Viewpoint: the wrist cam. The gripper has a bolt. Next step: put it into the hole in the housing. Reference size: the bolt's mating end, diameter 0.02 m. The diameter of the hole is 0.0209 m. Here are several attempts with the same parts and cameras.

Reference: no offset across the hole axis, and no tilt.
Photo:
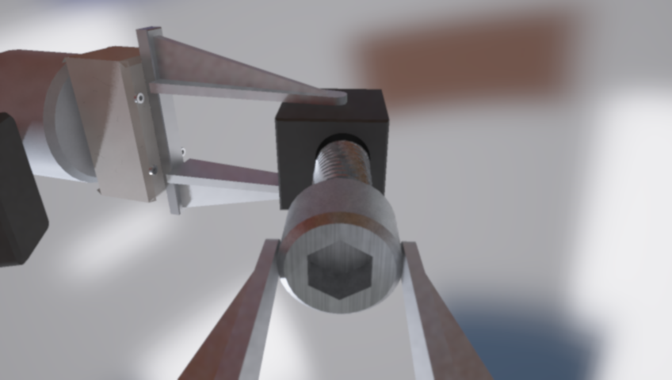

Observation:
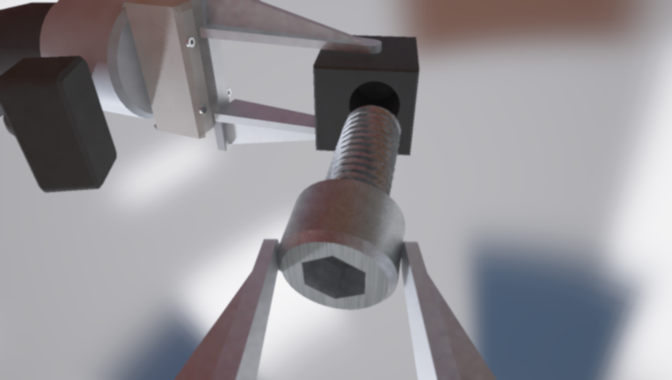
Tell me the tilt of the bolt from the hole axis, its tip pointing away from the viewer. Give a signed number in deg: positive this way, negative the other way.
-9
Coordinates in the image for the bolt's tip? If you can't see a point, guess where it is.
(372, 128)
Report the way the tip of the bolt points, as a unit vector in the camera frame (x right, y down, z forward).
[0.21, -0.68, 0.70]

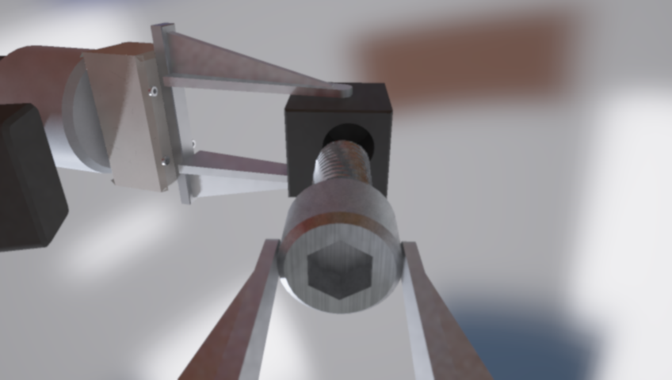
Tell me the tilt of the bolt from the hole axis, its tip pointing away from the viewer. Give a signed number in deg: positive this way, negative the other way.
0
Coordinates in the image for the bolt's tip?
(342, 164)
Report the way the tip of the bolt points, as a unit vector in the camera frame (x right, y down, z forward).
[0.02, -0.46, 0.89]

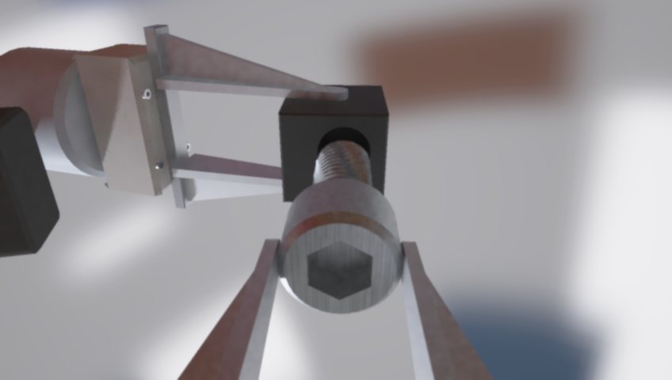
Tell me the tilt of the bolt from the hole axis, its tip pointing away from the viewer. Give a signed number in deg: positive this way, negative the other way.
0
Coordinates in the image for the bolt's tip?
(343, 164)
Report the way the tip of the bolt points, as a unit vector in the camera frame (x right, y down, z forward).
[0.02, -0.46, 0.89]

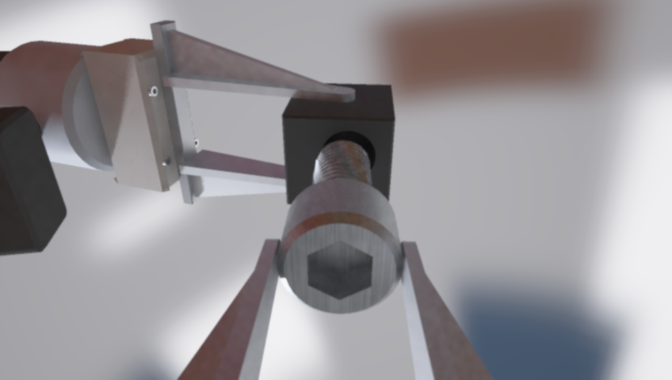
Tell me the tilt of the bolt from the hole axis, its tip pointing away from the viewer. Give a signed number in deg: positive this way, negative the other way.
+2
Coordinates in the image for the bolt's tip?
(342, 164)
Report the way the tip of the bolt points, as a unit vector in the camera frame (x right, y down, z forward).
[0.02, -0.46, 0.89]
